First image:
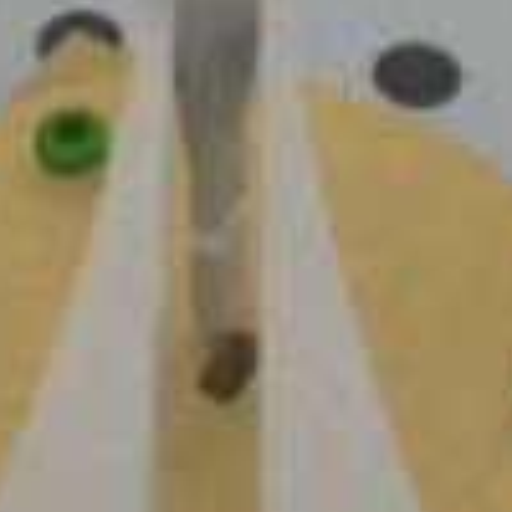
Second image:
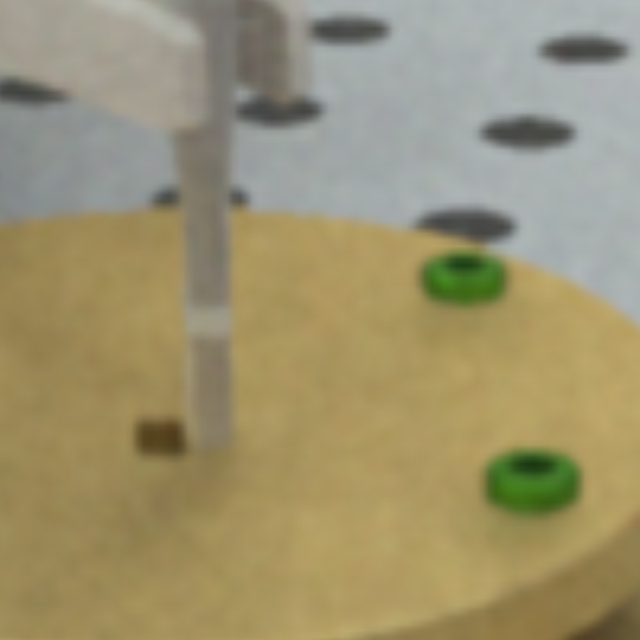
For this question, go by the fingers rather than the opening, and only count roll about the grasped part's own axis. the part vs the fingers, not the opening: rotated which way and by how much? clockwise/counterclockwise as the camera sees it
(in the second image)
clockwise, 30°
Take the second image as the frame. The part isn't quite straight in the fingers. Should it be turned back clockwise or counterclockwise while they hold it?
It should be turned back counterclockwise, 30 degrees.
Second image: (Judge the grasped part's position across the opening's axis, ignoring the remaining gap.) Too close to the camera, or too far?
Too close.
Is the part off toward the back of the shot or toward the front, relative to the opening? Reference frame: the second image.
Toward the front
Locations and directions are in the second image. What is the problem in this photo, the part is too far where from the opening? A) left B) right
B
